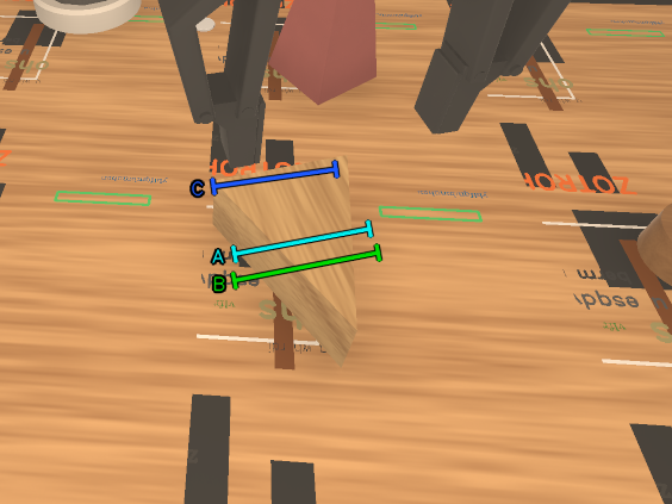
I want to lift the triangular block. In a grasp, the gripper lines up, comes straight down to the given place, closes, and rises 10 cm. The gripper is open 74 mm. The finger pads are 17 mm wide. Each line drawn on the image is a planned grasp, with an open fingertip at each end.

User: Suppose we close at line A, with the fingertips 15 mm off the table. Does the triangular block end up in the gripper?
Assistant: Yes
